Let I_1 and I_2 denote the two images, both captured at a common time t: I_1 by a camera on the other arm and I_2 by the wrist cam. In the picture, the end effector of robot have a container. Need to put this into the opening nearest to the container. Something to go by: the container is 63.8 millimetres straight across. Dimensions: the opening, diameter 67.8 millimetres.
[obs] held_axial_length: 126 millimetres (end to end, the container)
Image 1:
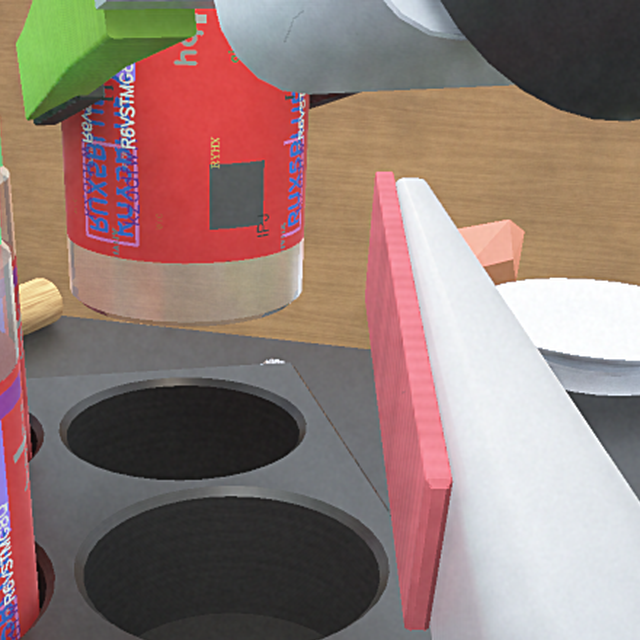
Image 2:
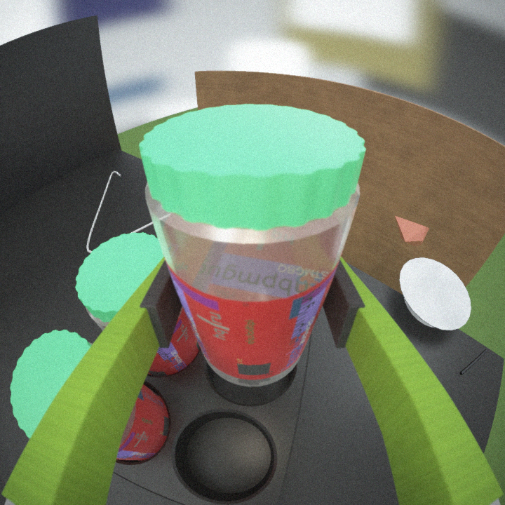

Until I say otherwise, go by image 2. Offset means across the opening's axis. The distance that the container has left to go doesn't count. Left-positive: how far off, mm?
-1.7 mm
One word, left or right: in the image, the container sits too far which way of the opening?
right
